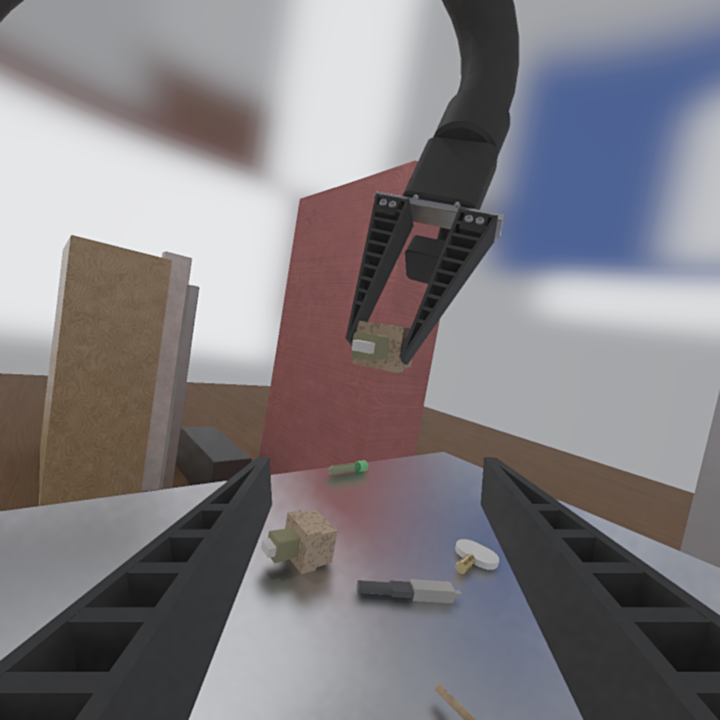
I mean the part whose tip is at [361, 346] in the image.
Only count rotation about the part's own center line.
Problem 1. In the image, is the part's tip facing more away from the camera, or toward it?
toward
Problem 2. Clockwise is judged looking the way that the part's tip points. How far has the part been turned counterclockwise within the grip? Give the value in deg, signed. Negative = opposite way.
-8
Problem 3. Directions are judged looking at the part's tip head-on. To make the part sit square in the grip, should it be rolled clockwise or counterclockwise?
clockwise
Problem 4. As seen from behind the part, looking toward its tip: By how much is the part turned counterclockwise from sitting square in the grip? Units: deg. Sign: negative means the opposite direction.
-8
